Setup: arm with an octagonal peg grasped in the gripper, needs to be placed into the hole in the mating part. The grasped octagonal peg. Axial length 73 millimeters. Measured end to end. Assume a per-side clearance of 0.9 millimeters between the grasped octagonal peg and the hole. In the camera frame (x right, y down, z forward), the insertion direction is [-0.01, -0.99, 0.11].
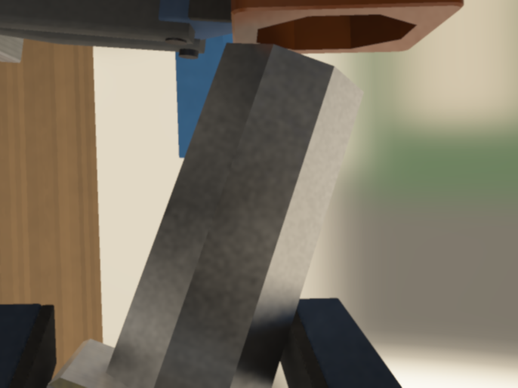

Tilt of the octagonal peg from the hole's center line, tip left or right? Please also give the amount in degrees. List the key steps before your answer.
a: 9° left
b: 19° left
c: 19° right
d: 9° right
Tip at (289, 75)
30 mm back along its center line: (227, 255)
If it were straight, that would be at (294, 266)
The difference has a component of 63.4 px left
At about 6.55 px/mm, that's 63.4 / 6.55 = 9.7 mm
Its back end leans asin(9.7 / 30) = 19° that way, so its tip points right
Answer: c
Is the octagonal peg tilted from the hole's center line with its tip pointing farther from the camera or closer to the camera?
Farther
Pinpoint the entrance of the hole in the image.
(332, 34)
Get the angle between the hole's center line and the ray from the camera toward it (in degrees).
77°
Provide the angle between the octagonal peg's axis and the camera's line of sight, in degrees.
72°
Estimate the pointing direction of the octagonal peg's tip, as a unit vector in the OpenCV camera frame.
[0.34, -0.92, 0.21]
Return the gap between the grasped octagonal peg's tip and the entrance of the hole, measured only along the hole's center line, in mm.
6.5 mm
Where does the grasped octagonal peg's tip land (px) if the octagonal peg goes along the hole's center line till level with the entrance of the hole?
(288, 35)
